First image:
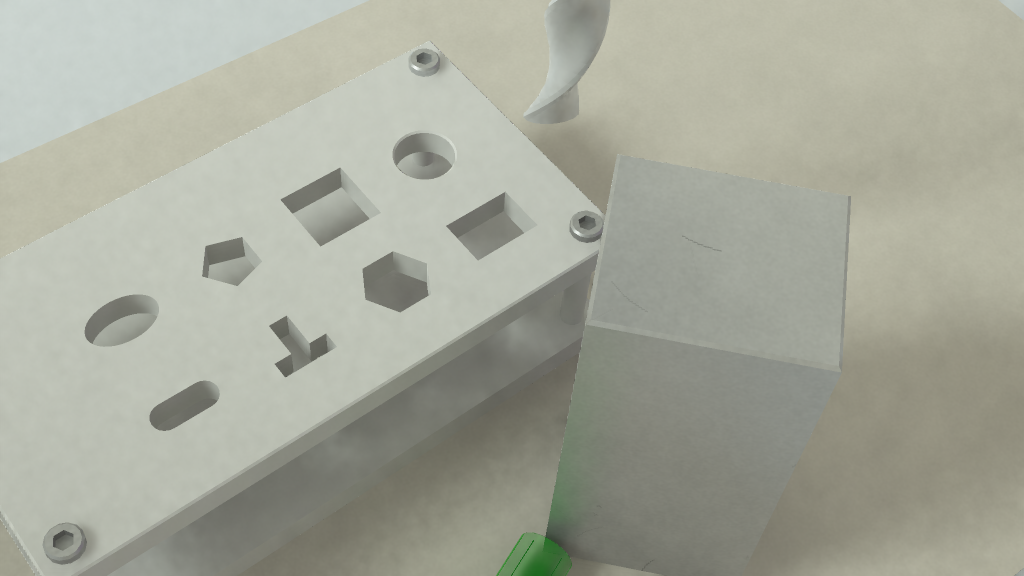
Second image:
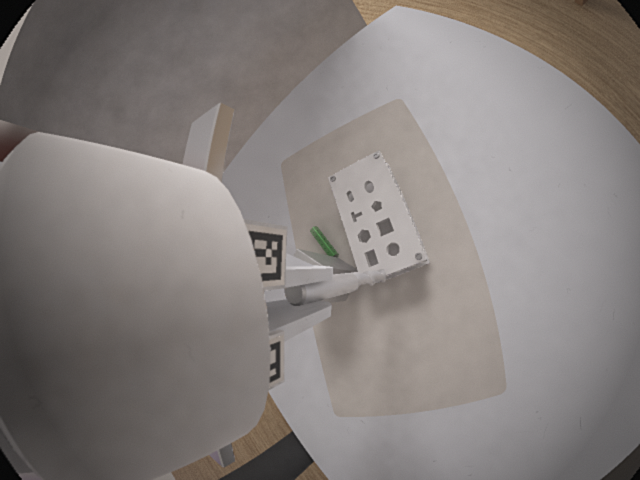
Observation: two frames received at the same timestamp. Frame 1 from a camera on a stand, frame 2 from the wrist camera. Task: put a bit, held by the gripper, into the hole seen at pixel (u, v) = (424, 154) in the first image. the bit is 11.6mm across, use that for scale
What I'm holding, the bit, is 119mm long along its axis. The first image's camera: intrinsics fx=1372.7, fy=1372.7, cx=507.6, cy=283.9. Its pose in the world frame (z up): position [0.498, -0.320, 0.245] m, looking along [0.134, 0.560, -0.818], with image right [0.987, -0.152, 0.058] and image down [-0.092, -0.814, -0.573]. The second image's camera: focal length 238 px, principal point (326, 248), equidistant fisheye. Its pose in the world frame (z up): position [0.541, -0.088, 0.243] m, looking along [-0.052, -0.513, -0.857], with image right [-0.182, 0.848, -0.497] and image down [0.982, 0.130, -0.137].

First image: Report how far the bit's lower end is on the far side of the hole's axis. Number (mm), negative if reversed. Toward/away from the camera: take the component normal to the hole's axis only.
3.1
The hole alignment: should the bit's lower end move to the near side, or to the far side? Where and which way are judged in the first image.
near side
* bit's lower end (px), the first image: (551, 113)
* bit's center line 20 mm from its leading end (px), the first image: (570, 39)
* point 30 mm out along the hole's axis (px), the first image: (426, 46)
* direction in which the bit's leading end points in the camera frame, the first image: [-0.15, 0.58, 0.80]
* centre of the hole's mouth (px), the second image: (393, 249)
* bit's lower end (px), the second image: (383, 275)
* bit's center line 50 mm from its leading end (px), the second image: (360, 280)
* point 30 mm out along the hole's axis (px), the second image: (383, 244)
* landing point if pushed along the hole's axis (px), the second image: (386, 276)
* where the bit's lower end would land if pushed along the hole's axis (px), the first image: (546, 151)
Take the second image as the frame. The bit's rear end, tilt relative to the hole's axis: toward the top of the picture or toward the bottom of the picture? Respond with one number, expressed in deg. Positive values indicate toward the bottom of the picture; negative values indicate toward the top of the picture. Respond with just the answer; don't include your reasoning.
5.4
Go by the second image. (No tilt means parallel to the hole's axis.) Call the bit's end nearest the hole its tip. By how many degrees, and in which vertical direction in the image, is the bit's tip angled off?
5.4° up
